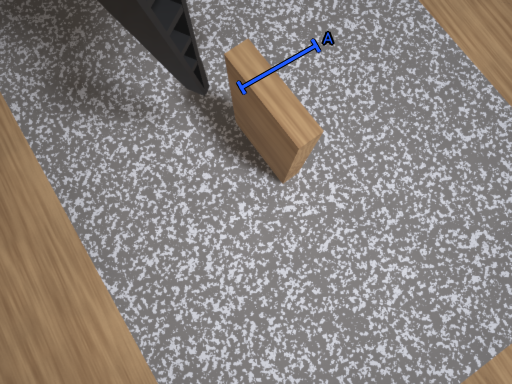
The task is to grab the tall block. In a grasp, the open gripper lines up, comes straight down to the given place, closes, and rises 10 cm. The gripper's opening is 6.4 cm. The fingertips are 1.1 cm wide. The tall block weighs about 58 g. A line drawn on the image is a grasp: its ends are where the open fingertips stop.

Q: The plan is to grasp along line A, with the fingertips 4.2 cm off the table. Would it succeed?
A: No

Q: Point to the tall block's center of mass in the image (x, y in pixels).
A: (268, 125)
